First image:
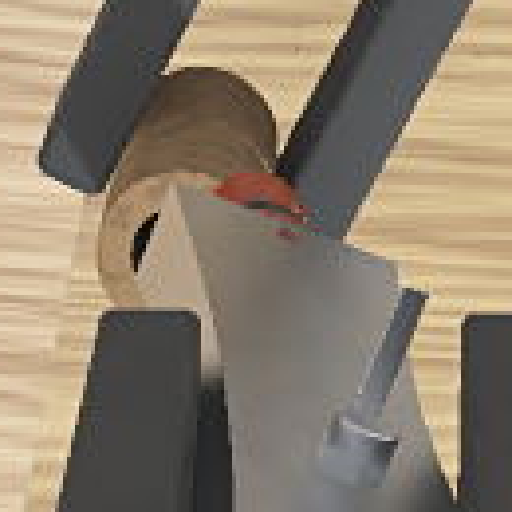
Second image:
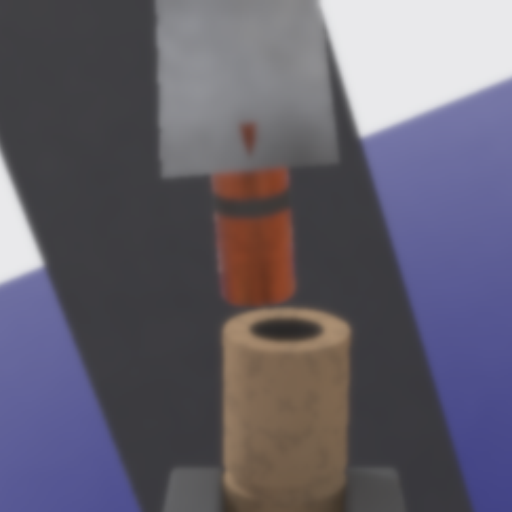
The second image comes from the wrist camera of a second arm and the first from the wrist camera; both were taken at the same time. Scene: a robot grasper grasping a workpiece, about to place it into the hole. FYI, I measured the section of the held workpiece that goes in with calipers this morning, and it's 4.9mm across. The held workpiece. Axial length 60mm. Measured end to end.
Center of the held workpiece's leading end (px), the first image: (253, 219)
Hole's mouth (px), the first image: (182, 255)
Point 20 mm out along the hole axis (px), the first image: (162, 383)
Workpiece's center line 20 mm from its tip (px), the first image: (282, 337)
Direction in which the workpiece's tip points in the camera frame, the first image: [-0.07, -0.31, 0.95]
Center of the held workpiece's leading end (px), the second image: (258, 293)
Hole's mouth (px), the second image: (286, 329)
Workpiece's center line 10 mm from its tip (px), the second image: (247, 145)
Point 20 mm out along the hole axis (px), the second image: (289, 36)
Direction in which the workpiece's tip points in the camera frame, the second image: [0.06, 0.88, 0.48]
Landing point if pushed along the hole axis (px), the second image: (258, 351)
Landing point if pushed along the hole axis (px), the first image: (255, 196)

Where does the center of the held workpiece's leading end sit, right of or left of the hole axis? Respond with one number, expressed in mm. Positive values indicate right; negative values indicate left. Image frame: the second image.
-1.9

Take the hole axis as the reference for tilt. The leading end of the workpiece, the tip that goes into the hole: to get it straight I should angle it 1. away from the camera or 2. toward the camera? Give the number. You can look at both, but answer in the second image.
2

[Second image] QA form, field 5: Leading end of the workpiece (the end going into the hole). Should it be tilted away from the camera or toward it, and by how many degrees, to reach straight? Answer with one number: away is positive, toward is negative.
-3°

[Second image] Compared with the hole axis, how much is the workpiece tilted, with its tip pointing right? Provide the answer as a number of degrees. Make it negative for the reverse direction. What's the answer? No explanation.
4

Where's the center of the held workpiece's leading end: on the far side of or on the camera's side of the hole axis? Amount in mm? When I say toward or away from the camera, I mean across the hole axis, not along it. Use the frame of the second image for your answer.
4.4 mm to the camera's side
